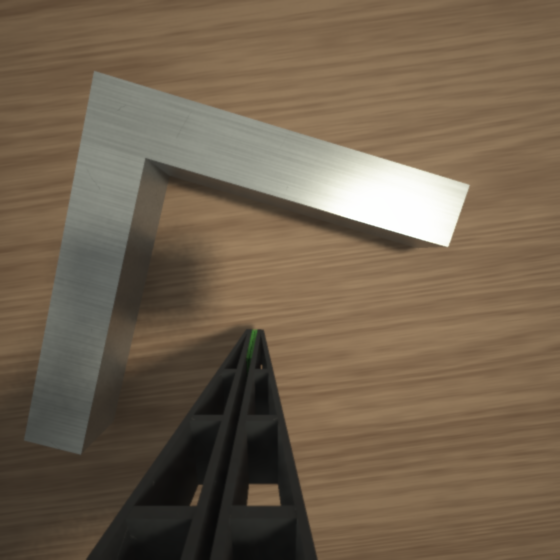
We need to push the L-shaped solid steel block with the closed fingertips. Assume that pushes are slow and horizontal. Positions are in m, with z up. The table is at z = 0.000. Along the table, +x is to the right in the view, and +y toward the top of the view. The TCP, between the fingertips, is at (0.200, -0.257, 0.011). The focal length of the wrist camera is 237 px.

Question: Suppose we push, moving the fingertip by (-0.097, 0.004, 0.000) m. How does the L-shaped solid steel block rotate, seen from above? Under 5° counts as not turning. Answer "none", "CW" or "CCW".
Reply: CW

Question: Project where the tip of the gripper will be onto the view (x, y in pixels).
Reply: (32, 335)

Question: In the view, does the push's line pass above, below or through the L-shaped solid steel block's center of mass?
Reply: Below it
